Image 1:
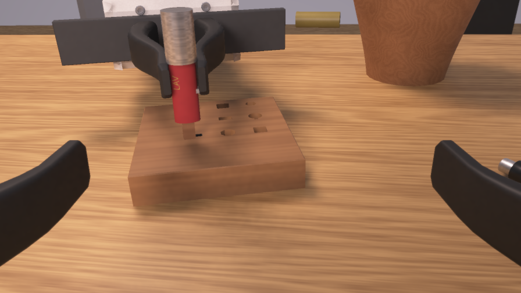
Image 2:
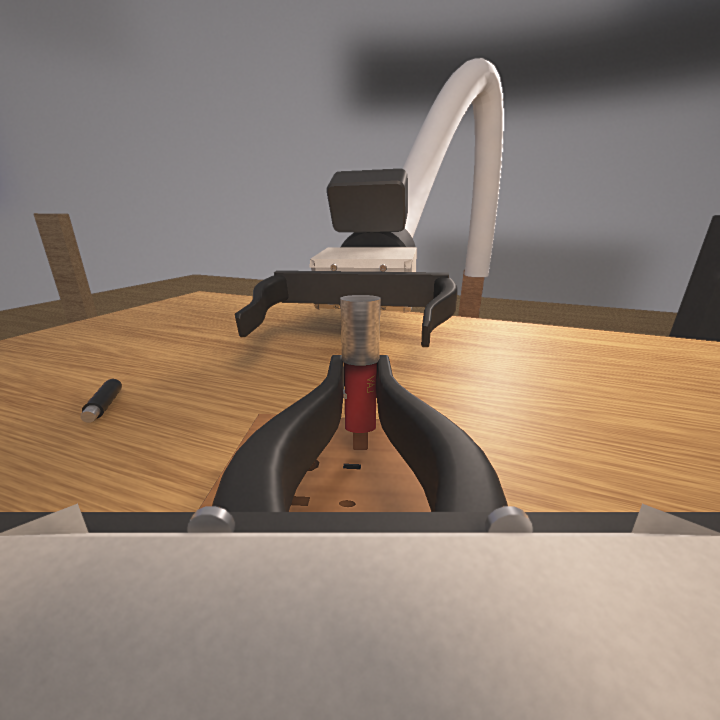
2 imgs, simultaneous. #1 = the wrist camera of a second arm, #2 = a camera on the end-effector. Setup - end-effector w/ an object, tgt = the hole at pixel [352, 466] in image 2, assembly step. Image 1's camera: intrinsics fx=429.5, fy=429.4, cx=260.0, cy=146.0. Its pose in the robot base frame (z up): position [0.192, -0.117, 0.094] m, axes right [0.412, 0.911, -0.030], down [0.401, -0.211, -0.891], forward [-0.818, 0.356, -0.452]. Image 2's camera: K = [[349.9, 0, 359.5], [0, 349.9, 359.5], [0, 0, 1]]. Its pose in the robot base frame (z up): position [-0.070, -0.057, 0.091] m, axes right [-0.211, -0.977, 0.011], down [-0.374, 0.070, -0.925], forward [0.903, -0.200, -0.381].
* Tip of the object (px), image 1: (189, 138)
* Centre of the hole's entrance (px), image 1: (195, 135)
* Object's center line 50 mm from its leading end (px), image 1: (177, 17)
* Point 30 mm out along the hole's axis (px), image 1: (188, 69)
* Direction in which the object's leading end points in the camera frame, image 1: [0.01, 0.88, 0.47]
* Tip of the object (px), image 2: (360, 448)
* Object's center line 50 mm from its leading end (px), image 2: (360, 307)
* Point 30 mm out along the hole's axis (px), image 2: (352, 385)
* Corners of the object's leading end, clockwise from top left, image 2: (353, 447), (366, 447), (367, 450), (353, 450)
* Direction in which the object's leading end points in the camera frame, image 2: [0.00, 0.93, 0.36]
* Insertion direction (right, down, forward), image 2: [-0.01, 0.92, 0.38]
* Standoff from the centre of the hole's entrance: 2.1 mm
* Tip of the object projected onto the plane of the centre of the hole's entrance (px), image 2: (360, 453)
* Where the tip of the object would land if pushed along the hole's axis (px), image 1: (190, 142)
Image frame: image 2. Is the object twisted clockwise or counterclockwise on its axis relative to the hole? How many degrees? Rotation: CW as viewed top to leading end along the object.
Counterclockwise, 5°
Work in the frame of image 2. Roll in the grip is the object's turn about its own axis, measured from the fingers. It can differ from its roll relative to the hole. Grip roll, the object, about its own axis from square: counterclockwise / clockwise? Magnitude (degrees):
Counterclockwise, 1°
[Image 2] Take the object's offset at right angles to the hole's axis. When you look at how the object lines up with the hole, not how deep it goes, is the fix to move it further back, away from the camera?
No
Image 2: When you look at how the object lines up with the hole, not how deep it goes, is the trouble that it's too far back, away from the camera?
Yes
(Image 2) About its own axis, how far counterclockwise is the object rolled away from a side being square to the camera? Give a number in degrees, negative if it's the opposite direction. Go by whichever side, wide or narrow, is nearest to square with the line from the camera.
+1
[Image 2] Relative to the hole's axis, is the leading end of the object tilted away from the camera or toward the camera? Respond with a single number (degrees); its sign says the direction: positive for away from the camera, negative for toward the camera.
-1
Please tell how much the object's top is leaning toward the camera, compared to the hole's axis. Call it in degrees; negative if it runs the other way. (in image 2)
-1
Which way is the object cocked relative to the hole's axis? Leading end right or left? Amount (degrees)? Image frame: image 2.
Right, 1°
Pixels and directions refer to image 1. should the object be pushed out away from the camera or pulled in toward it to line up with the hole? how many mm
pushed out away from the camera, 6.9 mm
